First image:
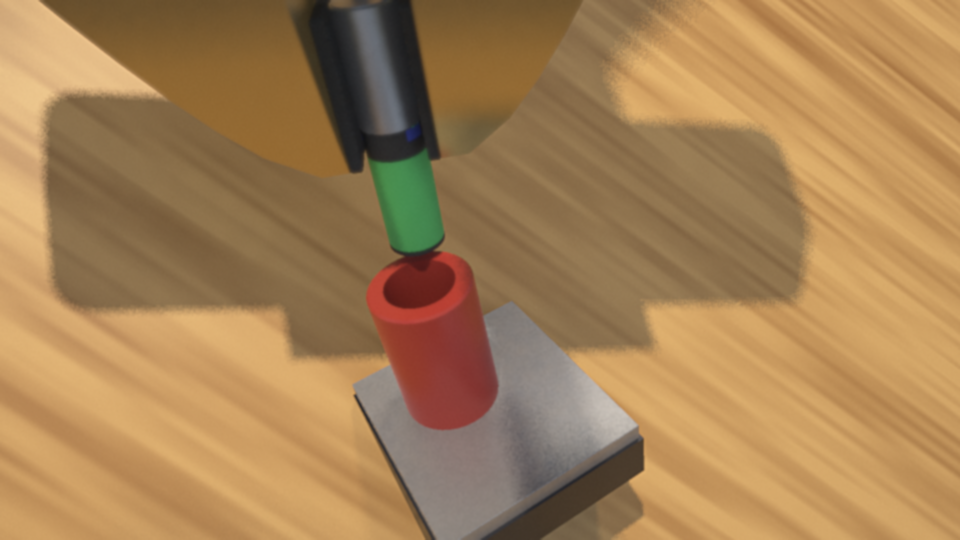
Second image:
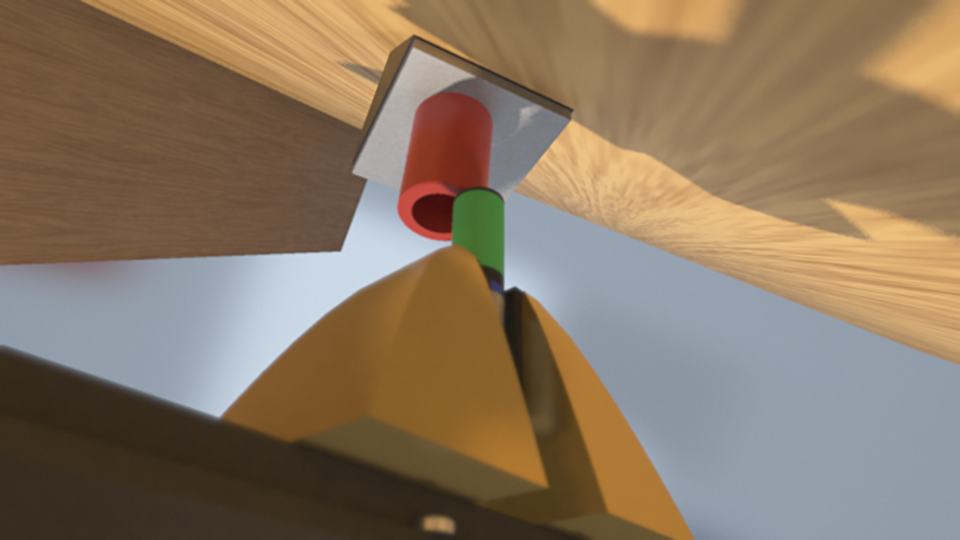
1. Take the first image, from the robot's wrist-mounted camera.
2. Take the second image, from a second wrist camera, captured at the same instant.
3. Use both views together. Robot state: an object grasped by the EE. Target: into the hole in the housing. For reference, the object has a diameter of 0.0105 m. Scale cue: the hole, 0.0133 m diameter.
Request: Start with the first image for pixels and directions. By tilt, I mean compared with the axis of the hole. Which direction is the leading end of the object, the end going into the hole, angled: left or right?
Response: left

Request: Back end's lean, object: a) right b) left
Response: a

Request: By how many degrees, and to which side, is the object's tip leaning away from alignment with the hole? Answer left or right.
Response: 3 degrees, left

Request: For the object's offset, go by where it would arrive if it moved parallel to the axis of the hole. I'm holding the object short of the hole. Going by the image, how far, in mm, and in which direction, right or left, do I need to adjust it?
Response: 2.0 mm, left

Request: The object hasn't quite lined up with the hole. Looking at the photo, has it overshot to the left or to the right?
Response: It has overshot to the right.

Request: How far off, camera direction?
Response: 10.3 mm too far from the camera.

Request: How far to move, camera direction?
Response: 10.3 mm toward the camera.
